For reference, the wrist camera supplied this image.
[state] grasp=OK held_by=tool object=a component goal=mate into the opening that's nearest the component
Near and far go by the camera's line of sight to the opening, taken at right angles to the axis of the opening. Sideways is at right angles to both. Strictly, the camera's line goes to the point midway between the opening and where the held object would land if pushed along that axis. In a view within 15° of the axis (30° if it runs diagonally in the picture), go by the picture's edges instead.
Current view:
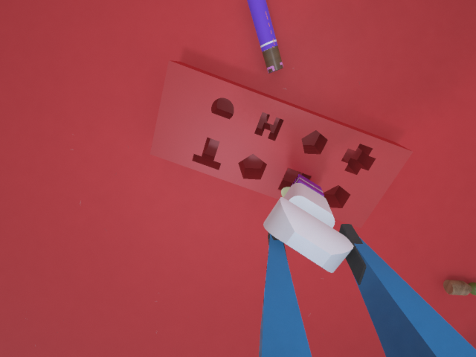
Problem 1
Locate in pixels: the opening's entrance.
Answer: (294, 183)
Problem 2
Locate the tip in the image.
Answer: (302, 190)
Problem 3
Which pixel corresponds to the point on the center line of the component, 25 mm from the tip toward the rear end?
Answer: (303, 199)
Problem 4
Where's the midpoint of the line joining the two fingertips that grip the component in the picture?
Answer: (308, 230)
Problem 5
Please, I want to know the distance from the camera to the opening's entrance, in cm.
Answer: 17.8 cm
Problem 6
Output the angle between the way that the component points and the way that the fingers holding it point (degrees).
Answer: 19
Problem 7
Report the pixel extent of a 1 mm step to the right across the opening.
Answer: 1.4
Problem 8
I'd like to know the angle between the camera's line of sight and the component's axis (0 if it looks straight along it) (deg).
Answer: 13
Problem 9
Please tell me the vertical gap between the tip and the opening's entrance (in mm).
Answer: 3.0
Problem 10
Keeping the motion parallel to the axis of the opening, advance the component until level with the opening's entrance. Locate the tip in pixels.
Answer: (302, 188)
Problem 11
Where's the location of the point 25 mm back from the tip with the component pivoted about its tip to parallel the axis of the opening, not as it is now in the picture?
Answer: (309, 208)
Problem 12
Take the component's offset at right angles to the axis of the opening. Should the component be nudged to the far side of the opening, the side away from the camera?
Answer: No
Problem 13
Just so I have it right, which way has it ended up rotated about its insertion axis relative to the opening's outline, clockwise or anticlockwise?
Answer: Clockwise
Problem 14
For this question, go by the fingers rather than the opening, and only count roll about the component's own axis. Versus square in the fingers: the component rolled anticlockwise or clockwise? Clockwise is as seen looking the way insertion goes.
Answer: Clockwise
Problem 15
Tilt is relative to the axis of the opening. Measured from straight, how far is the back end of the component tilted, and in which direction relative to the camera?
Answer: 15°, toward the camera
